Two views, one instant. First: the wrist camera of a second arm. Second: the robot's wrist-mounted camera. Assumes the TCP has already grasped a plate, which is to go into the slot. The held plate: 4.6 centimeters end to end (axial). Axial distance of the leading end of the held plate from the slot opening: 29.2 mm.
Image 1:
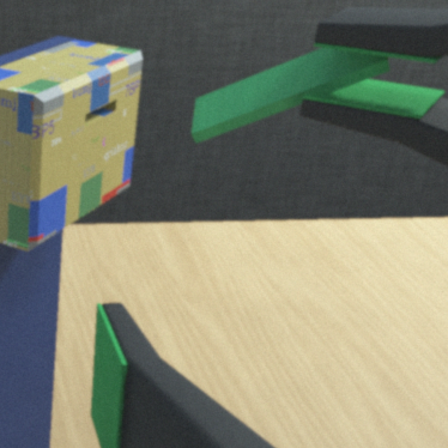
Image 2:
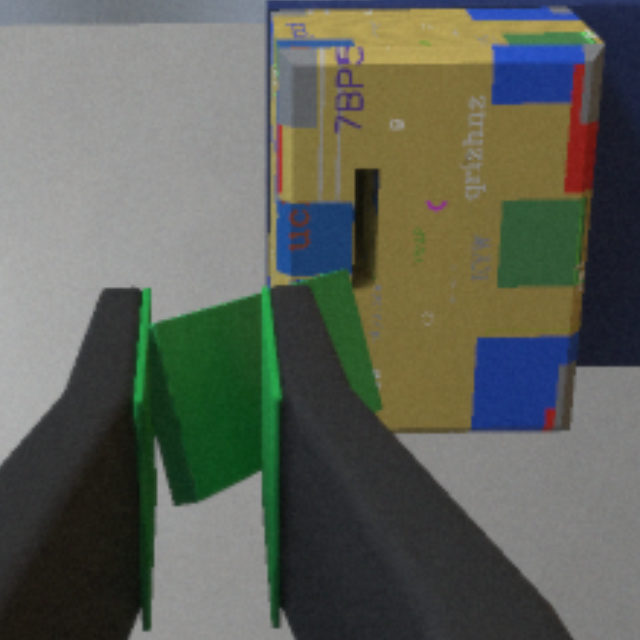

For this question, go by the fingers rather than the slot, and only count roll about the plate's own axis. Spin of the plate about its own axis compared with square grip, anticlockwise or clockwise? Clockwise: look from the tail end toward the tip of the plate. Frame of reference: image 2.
Anticlockwise

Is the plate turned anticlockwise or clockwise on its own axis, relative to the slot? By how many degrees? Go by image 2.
19.1° anticlockwise

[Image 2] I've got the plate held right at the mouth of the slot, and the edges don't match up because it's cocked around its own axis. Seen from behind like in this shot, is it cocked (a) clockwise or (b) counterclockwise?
b

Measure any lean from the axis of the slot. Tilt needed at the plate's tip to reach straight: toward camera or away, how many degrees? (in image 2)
Toward, 21.5°

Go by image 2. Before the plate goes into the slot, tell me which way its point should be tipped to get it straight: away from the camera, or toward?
Toward

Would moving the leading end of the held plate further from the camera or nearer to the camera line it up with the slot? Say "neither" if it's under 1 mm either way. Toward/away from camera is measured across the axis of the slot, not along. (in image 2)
Nearer

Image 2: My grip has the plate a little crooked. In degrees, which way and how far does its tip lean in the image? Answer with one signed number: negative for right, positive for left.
-24.2°
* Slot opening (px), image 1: (101, 112)
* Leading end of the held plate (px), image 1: (195, 120)
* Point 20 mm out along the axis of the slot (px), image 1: (166, 125)
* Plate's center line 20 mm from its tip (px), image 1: (273, 90)
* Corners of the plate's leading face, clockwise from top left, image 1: (195, 98), (200, 108), (195, 143), (191, 133)
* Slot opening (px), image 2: (365, 230)
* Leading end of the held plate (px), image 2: (355, 340)
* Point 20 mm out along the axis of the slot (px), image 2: (381, 285)
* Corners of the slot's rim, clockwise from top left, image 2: (355, 168), (379, 168), (375, 289), (352, 289)
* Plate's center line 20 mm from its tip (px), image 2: (282, 369)
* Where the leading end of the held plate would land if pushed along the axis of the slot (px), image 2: (335, 253)
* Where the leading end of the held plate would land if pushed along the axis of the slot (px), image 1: (96, 100)
